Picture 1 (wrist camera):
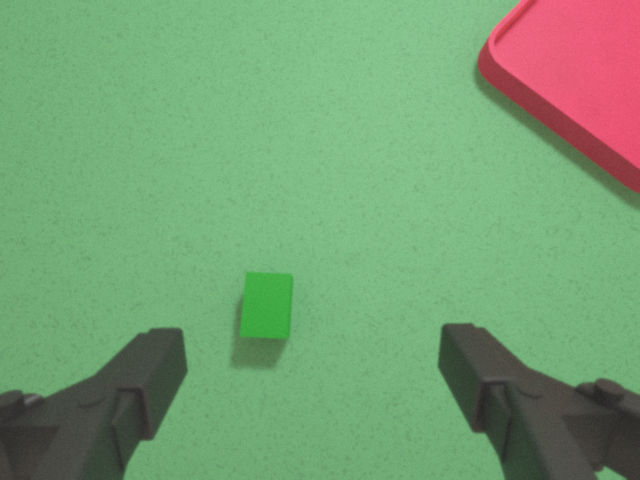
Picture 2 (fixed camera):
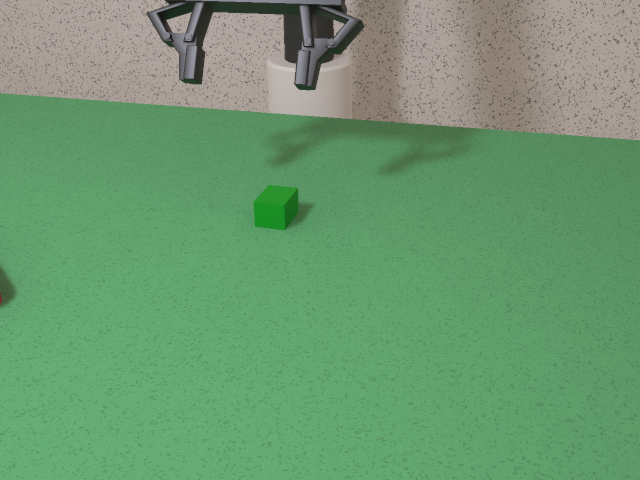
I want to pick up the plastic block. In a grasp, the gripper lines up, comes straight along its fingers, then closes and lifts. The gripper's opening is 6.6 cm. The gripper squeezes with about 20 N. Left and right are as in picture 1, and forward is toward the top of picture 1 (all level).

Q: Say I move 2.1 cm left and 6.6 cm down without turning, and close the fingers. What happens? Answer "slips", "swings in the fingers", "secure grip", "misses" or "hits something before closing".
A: misses

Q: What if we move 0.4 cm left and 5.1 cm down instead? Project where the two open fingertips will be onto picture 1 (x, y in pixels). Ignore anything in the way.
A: [218, 341] and [384, 339]

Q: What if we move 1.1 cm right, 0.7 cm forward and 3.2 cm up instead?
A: [187, 321] and [553, 315]

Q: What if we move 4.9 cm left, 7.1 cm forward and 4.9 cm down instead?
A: [125, 171] and [278, 170]

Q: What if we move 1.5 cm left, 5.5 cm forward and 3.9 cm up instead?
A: [61, 58] and [408, 58]
